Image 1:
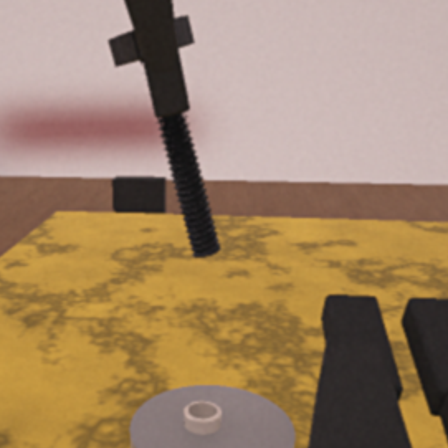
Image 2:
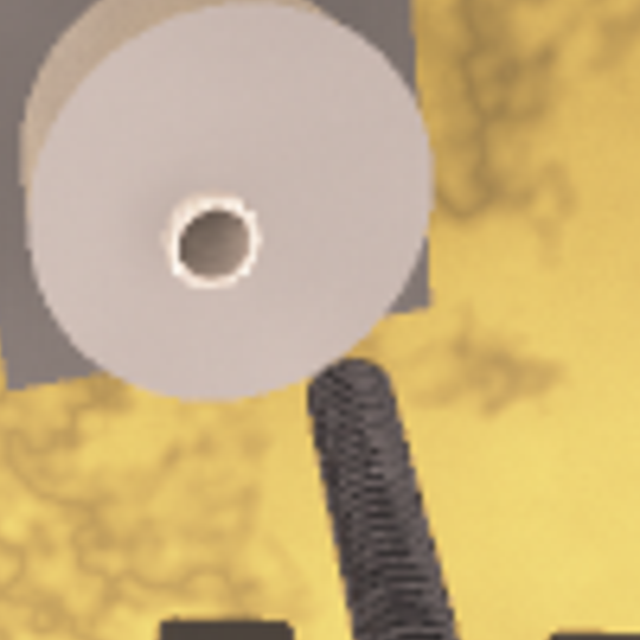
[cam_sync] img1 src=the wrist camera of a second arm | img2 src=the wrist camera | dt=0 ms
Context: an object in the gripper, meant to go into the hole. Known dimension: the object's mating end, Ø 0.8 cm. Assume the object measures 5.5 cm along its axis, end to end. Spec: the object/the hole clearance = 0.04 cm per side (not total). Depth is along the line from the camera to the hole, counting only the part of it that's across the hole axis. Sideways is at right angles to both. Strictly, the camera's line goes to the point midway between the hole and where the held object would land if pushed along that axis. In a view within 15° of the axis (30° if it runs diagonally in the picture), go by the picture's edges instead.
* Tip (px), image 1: (207, 252)
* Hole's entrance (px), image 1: (202, 410)
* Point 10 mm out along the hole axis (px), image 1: (203, 381)
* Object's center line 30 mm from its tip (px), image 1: (176, 138)
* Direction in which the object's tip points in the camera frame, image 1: [0.27, 0.90, 0.35]
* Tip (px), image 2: (347, 390)
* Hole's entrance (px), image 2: (214, 245)
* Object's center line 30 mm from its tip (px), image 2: (398, 605)
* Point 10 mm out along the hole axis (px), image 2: (225, 266)
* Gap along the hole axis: 0.0519 m
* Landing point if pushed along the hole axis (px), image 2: (262, 247)
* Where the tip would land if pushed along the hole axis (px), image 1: (202, 421)

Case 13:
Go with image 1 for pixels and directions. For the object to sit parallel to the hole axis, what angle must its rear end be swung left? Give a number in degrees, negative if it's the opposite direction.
-15

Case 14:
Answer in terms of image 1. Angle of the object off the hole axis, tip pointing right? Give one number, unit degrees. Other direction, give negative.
15

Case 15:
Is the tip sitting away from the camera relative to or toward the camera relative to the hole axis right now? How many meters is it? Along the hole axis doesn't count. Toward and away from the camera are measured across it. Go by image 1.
Toward, 0.0059 m
